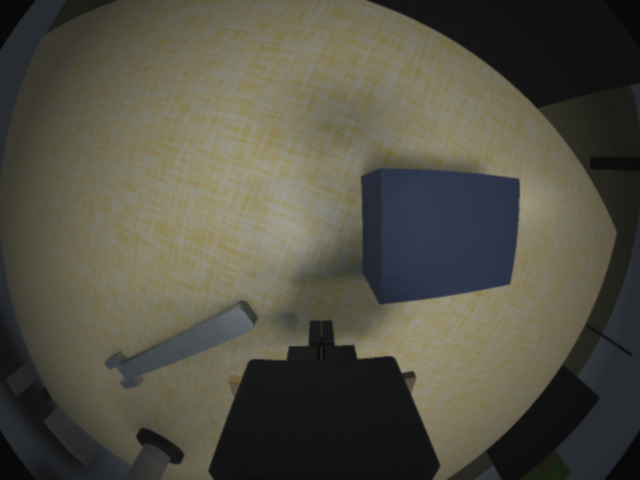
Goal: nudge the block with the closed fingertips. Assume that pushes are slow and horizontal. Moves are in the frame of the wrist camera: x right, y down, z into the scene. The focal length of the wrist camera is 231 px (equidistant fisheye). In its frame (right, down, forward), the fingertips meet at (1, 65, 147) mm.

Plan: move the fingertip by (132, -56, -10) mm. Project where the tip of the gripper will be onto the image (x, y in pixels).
(497, 253)

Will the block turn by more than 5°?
Yes.

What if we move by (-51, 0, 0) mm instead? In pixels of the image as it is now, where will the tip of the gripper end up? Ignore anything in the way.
(248, 333)

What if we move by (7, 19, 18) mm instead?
(329, 348)

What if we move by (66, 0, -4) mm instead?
(416, 333)

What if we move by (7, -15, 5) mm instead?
(331, 313)

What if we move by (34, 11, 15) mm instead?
(366, 340)

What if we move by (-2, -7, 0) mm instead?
(318, 327)

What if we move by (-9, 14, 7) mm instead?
(308, 349)
